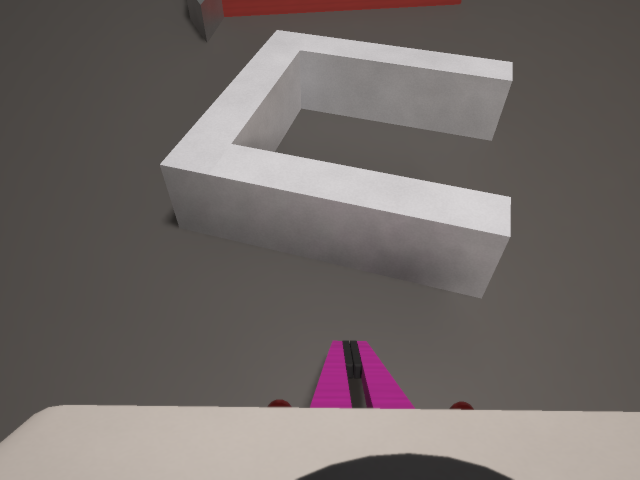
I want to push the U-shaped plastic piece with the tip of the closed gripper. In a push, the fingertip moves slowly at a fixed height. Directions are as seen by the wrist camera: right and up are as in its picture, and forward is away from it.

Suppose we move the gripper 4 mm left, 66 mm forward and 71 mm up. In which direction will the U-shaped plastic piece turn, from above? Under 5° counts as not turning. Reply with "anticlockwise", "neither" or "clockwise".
neither

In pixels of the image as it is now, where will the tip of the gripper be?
(330, 159)

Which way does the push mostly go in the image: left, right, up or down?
up

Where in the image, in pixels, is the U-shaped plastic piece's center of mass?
(331, 133)

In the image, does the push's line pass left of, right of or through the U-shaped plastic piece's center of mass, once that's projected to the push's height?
Through it
